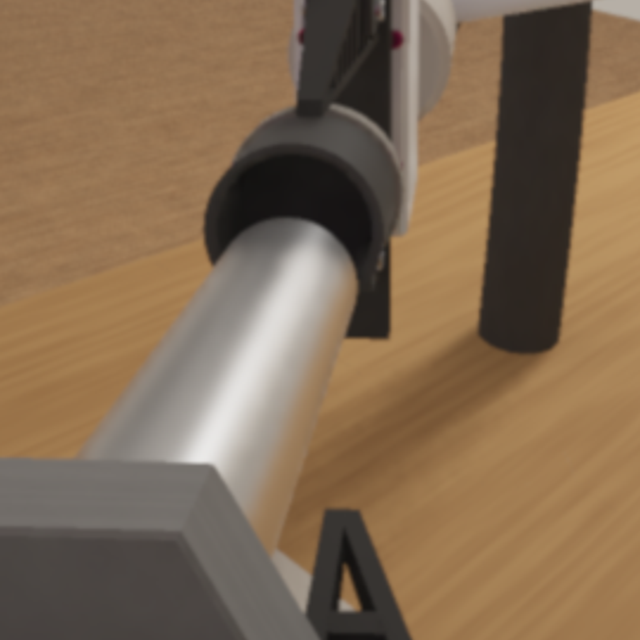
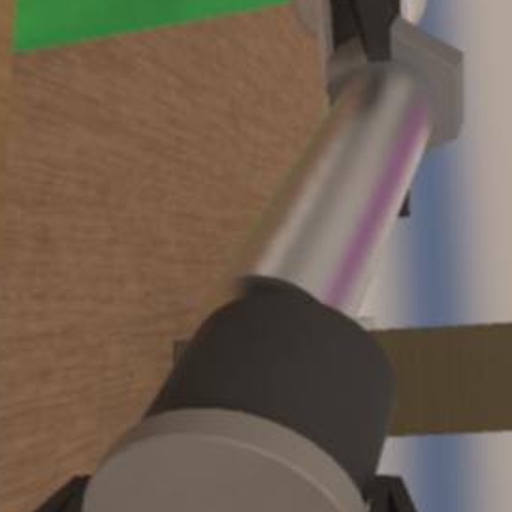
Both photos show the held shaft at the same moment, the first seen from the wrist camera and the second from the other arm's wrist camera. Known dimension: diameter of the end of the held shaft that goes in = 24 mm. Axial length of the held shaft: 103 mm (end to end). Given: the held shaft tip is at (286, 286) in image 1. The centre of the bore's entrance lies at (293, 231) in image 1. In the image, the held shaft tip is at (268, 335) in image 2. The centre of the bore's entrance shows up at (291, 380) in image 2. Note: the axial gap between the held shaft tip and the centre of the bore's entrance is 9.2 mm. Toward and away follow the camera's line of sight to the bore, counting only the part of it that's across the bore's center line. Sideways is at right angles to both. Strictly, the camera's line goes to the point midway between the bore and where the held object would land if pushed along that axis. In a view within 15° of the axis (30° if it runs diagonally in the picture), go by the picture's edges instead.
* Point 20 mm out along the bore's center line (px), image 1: (271, 270)
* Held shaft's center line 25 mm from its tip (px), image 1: (257, 343)
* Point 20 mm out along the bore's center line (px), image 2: (326, 299)
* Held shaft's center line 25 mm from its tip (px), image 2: (314, 248)
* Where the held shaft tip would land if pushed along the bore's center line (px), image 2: (249, 375)
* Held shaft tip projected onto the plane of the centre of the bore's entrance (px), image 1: (296, 267)

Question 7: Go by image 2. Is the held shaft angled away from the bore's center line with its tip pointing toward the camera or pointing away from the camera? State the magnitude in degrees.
1 deg away

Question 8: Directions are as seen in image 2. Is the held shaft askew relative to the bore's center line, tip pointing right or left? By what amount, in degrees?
1 deg left
